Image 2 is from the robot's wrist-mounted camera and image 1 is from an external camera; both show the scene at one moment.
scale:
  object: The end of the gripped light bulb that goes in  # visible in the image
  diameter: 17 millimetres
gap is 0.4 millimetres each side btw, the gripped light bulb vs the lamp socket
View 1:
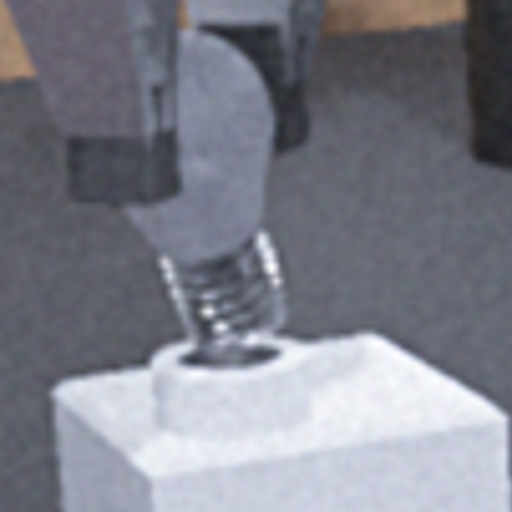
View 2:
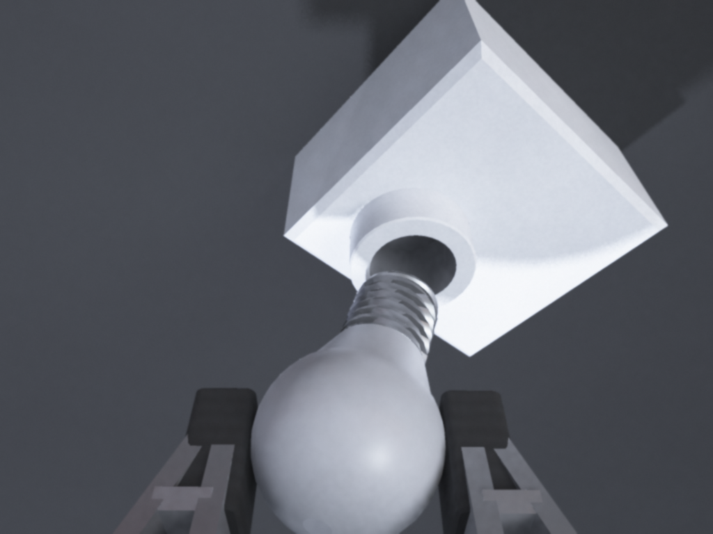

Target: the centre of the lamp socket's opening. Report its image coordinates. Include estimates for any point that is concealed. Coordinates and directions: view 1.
(229, 356)
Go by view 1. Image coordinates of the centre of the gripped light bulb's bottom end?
(238, 328)
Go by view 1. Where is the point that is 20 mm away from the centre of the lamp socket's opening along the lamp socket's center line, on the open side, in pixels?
(221, 236)
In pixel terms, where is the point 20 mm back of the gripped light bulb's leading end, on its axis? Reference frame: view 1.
(204, 218)
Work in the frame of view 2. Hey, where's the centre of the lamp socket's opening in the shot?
(412, 269)
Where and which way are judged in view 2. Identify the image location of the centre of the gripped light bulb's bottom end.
(398, 303)
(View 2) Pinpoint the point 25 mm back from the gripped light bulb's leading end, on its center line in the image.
(366, 392)
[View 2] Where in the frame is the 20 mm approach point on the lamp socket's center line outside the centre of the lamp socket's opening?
(420, 342)
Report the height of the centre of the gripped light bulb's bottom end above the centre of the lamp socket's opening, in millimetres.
5.8
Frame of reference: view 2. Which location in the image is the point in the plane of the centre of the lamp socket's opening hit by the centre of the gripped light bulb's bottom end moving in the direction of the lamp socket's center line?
(397, 283)
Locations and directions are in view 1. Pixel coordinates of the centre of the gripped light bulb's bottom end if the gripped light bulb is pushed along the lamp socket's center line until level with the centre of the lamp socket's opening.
(241, 363)
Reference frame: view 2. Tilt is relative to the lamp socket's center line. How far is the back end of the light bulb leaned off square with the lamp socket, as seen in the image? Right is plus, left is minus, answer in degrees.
-15°
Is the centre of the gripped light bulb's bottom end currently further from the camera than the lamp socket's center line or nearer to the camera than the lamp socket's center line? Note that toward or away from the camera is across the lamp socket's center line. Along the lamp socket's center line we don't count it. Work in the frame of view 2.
further
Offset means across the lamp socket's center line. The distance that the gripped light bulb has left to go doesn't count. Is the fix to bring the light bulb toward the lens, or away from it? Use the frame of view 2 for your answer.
Toward the lens, 3.5 mm.
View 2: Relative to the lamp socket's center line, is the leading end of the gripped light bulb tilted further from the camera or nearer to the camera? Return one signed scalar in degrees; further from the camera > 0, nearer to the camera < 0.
7
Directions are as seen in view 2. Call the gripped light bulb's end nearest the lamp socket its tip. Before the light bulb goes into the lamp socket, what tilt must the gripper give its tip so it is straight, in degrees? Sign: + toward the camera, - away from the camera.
+7°
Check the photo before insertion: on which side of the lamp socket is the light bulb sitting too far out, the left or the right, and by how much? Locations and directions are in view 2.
The left, 3.5 mm
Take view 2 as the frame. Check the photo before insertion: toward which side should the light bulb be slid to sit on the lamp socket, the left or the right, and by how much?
The right, 3.5 mm
